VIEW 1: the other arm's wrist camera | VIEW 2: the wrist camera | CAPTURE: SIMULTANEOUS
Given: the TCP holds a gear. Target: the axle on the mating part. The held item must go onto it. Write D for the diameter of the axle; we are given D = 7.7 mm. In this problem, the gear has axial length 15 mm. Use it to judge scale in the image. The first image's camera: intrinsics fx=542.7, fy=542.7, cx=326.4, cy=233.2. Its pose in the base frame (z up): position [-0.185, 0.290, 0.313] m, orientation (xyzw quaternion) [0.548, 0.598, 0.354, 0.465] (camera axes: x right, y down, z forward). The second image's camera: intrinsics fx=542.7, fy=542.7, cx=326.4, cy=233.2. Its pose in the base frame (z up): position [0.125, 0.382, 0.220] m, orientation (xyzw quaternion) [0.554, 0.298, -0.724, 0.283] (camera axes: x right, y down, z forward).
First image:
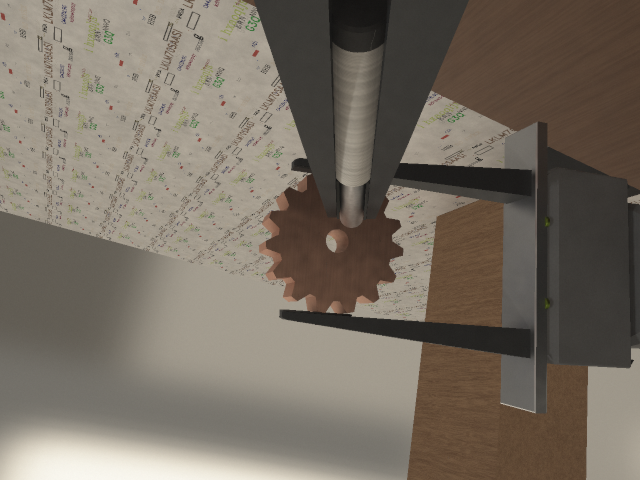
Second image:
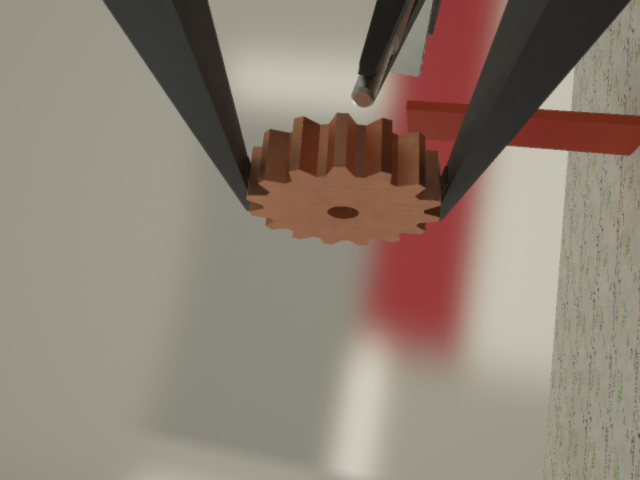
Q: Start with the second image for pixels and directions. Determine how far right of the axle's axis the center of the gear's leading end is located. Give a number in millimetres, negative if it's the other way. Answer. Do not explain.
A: +2.3

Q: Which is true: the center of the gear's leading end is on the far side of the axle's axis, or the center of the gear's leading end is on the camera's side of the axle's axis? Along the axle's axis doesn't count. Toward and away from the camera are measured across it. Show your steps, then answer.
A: The second image: leading end at (345, 165), axle at (362, 99)
The first image: leading end at (337, 241), axle at (351, 218)
Let g be the gap along the axis, d the offset away from the second image's camera, and s the offset to the right in the second image
s ≈ 2.3 mm
In the second image it looks 19.2 mm out along the axis: 0.6 g + 0.8 d - 0.01 s = 19.2
In the first image it looks -5.0 mm across the axis (right is positive): -0.98 d - 0.2 s = -5.0
Solving: g = 25.9 mm, d = 4.6 mm
=> far side

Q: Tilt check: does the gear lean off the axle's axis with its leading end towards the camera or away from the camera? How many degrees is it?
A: towards, 17°

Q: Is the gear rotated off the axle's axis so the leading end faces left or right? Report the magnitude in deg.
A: left, 15°
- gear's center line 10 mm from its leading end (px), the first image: (329, 244)
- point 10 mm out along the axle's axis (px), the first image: (351, 229)
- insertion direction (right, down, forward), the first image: [-0.03, -0.36, -0.93]
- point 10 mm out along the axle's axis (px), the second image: (354, 118)
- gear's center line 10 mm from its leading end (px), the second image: (343, 196)
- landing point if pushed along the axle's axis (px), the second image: (364, 113)
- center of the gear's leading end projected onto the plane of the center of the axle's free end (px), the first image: (336, 214)

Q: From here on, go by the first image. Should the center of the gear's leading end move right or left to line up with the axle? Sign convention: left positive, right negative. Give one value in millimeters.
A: -4.9

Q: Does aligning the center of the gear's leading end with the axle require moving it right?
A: yes

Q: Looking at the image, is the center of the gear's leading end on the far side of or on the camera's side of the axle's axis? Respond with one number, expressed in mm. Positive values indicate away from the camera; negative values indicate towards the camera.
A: +1.5
